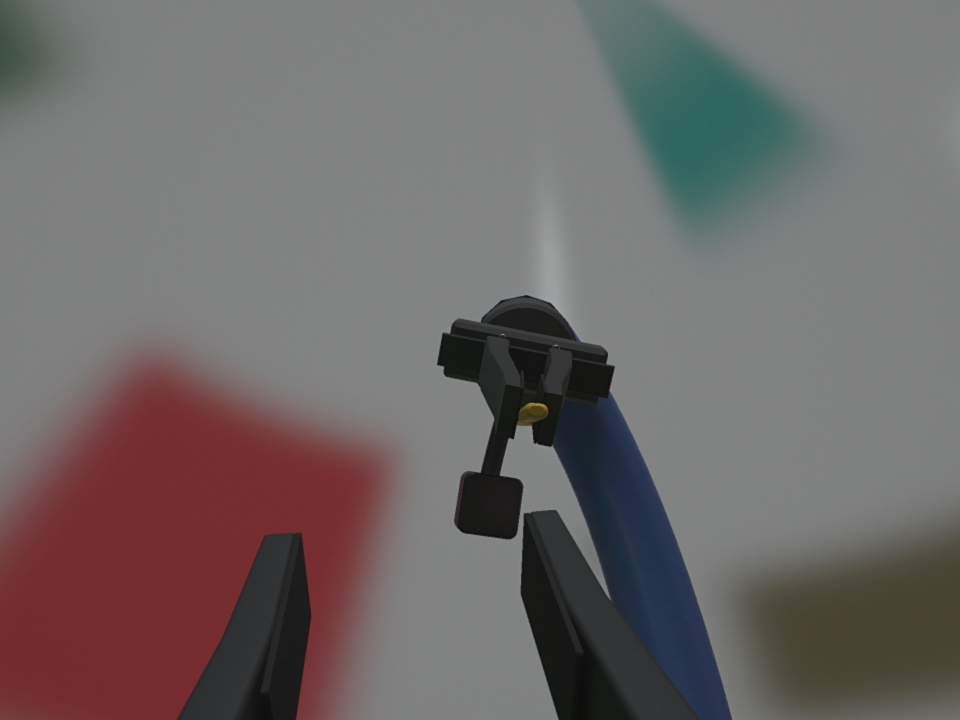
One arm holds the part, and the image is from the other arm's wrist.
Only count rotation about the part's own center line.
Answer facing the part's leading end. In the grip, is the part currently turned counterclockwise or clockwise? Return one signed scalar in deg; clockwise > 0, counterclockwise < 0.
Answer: -6

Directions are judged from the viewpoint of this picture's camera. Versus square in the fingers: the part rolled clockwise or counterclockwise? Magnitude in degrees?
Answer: Counterclockwise, 6°

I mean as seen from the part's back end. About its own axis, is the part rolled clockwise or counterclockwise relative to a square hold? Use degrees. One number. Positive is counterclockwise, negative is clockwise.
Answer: -6

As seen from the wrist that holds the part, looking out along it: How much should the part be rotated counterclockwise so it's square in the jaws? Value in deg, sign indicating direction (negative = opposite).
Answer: 6
